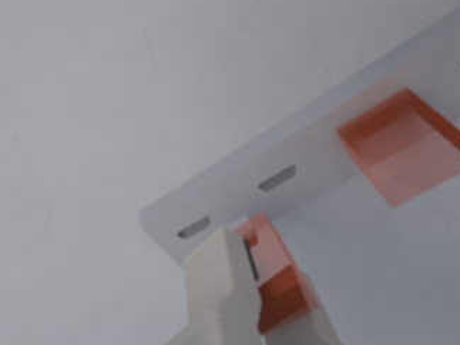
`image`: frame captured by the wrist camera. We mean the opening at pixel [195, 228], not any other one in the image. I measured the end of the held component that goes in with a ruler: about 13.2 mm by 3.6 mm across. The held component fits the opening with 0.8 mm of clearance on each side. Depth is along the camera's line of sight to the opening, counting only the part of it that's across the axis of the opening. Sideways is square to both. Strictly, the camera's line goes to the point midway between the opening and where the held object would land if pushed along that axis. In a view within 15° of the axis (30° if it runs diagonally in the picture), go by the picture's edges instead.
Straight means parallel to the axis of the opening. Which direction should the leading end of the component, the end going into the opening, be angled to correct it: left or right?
right
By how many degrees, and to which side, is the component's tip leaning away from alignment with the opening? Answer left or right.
2 degrees, left
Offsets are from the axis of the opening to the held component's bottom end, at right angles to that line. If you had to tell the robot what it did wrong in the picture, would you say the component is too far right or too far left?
I'd say it's too far right.
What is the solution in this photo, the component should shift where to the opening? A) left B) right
A
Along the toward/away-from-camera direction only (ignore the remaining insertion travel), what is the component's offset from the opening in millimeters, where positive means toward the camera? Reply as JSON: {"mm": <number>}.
{"mm": 13}
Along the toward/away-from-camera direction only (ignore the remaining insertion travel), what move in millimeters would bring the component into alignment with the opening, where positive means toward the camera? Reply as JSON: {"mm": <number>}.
{"mm": -13}
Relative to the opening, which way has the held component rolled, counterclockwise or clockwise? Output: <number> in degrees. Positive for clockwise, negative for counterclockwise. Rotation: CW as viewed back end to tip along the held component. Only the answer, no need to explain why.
0
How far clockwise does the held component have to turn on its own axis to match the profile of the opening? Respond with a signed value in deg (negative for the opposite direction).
0
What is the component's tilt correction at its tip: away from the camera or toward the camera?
The tip needs 3° toward the camera.
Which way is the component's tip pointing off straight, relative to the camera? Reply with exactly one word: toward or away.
away
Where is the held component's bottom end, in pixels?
(231, 227)
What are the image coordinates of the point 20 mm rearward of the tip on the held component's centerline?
(248, 265)
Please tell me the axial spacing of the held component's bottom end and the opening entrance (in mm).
20
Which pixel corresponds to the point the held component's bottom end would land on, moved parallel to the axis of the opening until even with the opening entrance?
(218, 192)
